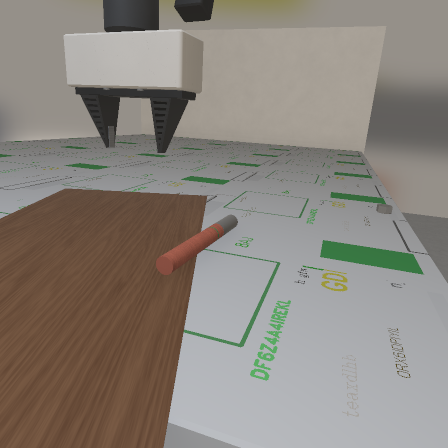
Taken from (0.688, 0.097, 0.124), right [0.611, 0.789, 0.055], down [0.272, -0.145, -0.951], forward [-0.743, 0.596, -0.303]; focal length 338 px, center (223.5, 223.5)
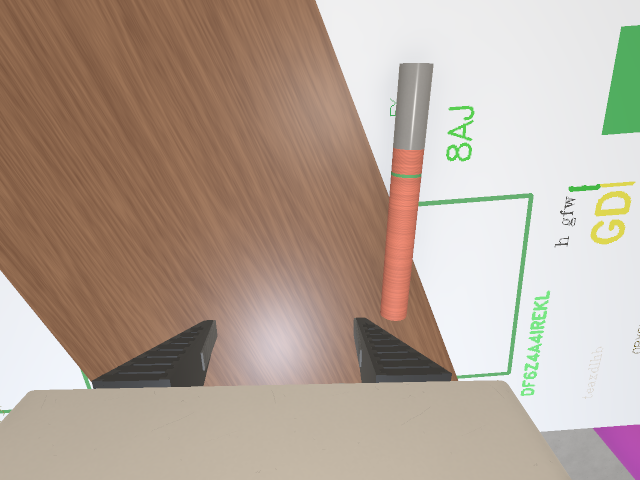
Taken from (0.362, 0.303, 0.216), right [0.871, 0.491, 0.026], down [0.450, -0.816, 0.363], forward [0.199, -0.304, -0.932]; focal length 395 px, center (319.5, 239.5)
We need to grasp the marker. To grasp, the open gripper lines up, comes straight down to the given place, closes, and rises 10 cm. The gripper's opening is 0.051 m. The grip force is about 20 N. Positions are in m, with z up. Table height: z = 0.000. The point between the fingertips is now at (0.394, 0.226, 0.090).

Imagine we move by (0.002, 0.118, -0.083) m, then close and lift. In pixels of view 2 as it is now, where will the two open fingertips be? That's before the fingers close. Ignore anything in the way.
(360, 46) and (466, 46)

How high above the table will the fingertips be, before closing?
0.008 m

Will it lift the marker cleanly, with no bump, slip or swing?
No.
